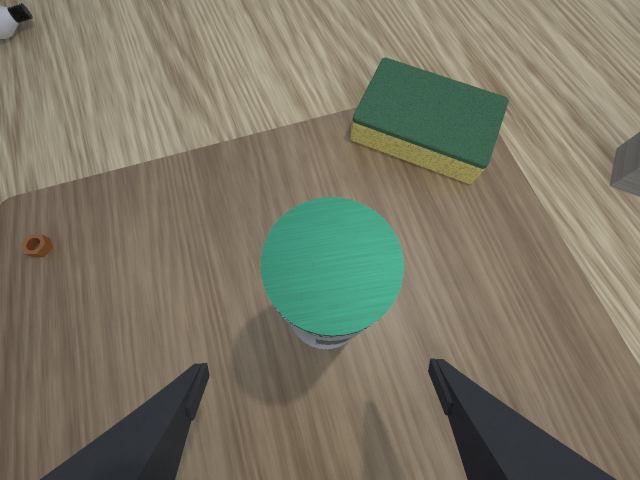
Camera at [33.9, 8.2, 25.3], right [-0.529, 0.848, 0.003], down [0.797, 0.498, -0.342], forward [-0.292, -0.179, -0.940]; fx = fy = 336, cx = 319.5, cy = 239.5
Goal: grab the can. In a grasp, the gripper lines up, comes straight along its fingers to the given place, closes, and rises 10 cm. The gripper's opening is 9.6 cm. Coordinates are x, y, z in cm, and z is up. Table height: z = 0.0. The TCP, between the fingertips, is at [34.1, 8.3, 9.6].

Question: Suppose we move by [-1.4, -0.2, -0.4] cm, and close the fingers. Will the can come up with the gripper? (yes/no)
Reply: no
